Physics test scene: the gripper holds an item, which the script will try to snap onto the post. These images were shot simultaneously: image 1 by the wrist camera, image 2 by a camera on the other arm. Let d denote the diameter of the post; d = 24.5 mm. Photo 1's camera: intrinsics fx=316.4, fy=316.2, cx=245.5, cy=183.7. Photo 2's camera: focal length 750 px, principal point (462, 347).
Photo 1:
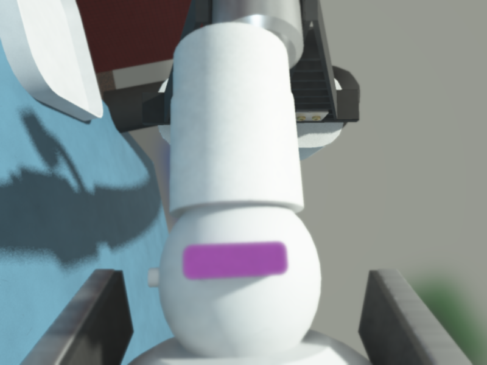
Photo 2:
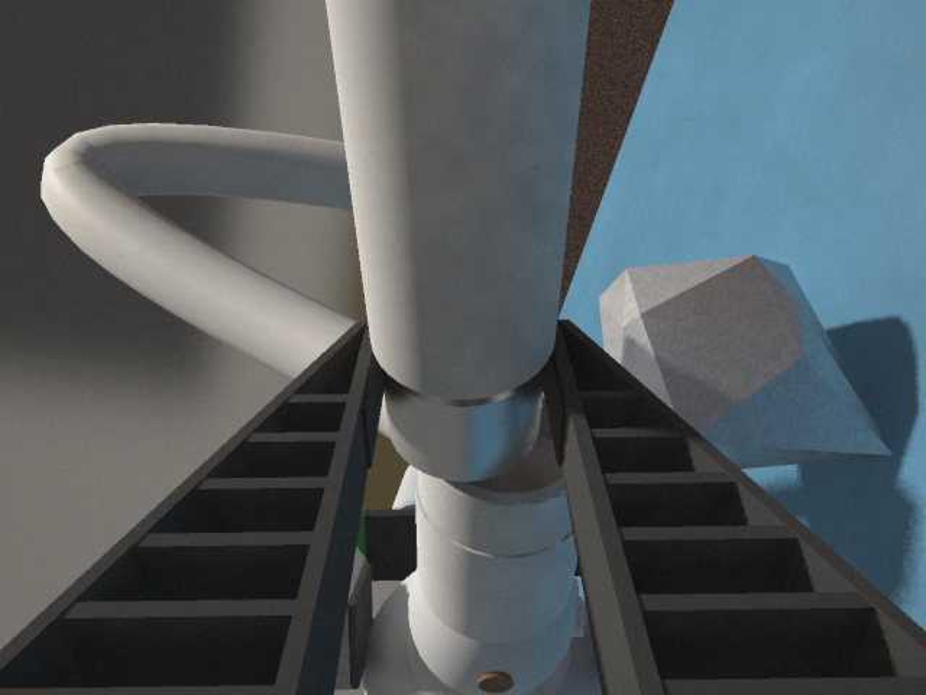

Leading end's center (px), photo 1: (230, 63)
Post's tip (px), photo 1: (257, 58)
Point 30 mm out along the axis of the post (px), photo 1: (260, 162)
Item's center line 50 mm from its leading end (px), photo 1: (238, 255)
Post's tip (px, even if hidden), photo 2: (464, 427)
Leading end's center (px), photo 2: (506, 432)
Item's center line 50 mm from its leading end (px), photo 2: (492, 596)
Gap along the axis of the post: 1.4 mm
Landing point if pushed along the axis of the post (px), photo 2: (507, 426)
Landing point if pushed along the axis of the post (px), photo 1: (230, 58)

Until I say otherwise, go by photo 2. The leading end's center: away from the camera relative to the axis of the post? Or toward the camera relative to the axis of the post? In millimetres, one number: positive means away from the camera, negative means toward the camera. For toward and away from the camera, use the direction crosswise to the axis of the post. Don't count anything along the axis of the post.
0.3

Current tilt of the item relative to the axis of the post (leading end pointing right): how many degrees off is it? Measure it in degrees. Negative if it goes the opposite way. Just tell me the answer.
2

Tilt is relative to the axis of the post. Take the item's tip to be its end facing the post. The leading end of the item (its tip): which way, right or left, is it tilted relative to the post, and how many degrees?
Right, 2°

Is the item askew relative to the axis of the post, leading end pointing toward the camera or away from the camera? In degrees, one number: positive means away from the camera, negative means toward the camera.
4

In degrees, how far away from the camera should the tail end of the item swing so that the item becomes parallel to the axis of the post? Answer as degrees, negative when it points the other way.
4

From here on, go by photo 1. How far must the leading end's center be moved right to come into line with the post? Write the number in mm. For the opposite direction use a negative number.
7.1

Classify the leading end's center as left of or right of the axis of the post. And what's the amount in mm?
Left, 7.1 mm
